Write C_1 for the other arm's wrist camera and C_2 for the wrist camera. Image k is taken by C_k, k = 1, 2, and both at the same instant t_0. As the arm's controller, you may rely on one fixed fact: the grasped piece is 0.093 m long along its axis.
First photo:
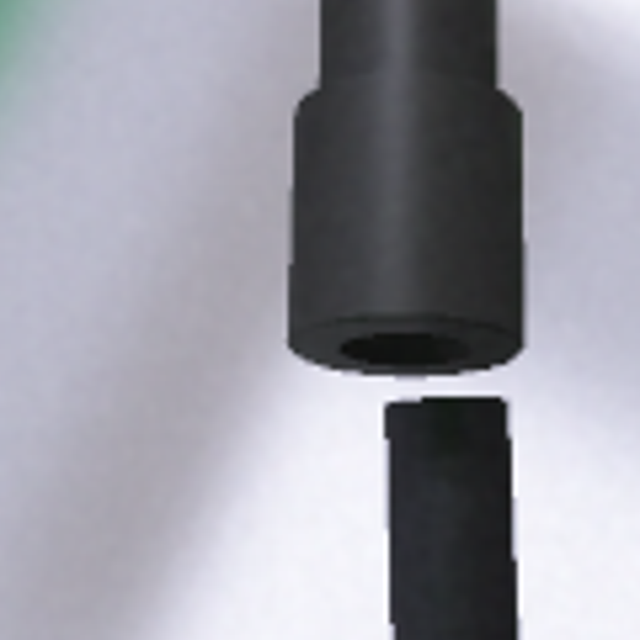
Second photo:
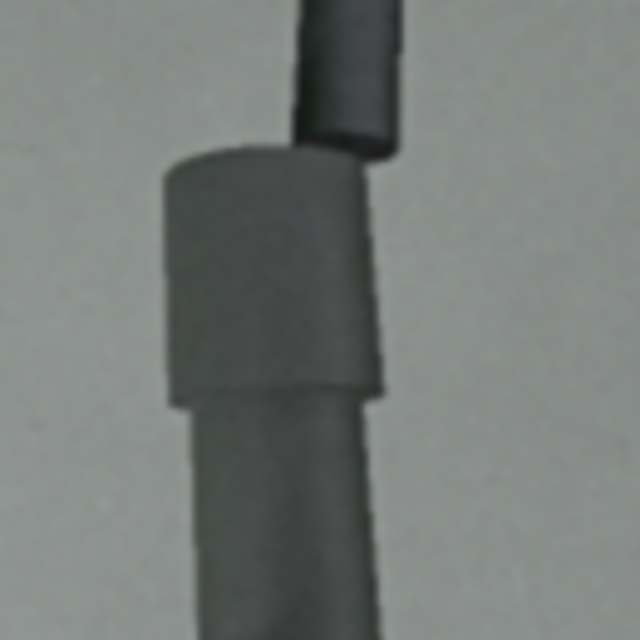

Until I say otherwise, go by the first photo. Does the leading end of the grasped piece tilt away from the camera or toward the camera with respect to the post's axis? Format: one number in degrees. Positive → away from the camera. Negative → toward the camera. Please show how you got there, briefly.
Leading end at (405, 350)
20 mm back along its center line: (409, 59)
If it were straight, that would be at (396, 46)
The difference has a component of 11.0 px away from the camera
At about 4.93 px/mm, that's 11.0 / 4.93 = 2.2 mm
Its rear end leans asin(2.2 / 20) = 6° that way, so its leading end points toward the camera
Answer: -6

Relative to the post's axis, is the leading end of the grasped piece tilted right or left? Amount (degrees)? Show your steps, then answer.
Leading end at (405, 350)
20 mm back along its center line: (409, 59)
If it were straight, that would be at (396, 46)
The difference has a component of 12.0 px right
At about 15.29 px/mm, that's 12.0 / 15.29 = 0.8 mm
Its rear end leans asin(0.8 / 20) = 2° that way, so its leading end points left
Answer: Left, 2°

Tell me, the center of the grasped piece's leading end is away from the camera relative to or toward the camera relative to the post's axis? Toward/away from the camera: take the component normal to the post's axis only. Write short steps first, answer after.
The first photo: leading end at (405, 350), post at (446, 403)
The second photo: leading end at (264, 173), post at (344, 149)
Let g be the gap along the axis, d the offset away from the first photo's camera, and s the offset to the right in the first photo
s ≈ -2.5 mm
In the first photo it looks 3.4 mm out along the axis: 0.99 g - 0.11 d = 3.4
In the second photo it looks -5.7 mm across the axis (right is positive): 1.0 d + 0.07 s = -5.7
Solving: g = 2.8 mm, d = -5.5 mm
Answer: Toward

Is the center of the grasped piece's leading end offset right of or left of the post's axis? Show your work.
Leading end at (405, 350), post at (446, 403)
Gap along the axis ≈ 2.8 mm
Pushed straight on, it lands at (407, 395)
Its miss has a component of 39.0 px left
Scale that way ≈ 15.74 px/mm
Offset = 39.0 / 15.74 = 2.5 mm
Answer: Left
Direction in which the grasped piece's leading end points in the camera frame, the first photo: [-0.01, 0.95, -0.31]
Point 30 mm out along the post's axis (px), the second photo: (326, 591)
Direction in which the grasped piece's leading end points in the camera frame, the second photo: [-0.04, -0.91, 0.41]
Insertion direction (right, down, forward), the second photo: [0.08, -0.90, 0.43]
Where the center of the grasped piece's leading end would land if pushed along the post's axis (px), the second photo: (266, 135)

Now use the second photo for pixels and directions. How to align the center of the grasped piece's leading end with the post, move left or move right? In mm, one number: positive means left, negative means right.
-5.7

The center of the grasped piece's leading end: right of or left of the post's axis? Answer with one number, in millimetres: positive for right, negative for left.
-5.7

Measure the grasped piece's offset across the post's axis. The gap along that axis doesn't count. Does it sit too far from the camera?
No.

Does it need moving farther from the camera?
Yes.
